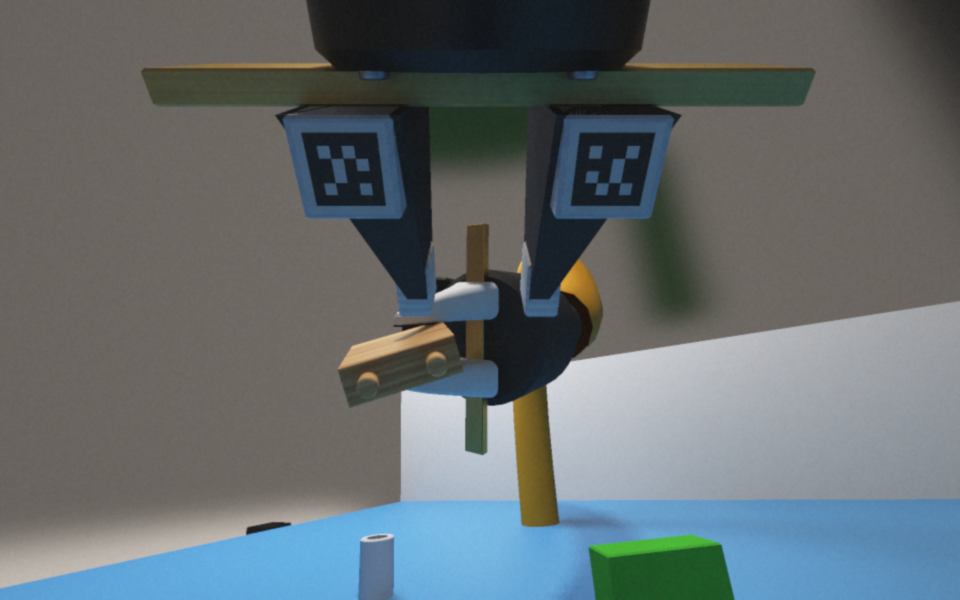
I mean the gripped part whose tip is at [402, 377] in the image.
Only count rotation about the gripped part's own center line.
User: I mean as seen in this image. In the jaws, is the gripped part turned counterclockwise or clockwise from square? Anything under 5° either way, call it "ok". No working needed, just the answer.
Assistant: Counterclockwise
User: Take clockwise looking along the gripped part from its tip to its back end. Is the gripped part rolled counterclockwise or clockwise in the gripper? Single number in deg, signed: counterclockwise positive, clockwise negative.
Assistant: 16
